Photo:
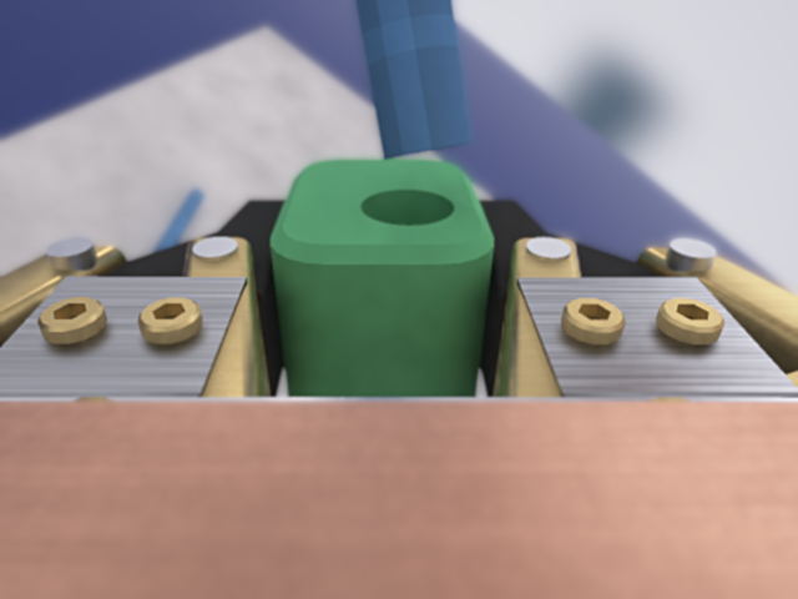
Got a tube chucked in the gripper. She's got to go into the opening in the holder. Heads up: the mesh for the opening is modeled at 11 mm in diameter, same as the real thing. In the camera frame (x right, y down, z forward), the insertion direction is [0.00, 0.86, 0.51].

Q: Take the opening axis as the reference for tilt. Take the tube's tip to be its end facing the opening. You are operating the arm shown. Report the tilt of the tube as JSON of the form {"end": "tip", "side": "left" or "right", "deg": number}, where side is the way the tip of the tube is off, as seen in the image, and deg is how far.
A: {"end": "tip", "side": "right", "deg": 12}
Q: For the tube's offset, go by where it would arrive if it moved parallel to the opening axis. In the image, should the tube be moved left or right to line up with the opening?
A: Left
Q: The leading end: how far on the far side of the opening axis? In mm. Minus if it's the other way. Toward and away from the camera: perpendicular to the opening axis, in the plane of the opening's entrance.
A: 1.5
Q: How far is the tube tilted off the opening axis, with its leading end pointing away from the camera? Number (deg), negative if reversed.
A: -18
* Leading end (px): [427, 151]
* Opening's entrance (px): [407, 206]
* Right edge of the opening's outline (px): [454, 207]
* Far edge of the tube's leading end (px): [430, 151]
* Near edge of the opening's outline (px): [406, 225]
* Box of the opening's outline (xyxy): [360, 189, 454, 225]
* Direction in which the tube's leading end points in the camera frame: [0.18, 0.96, 0.21]
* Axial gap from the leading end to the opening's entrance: 6.1 mm
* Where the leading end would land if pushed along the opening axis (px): [425, 201]
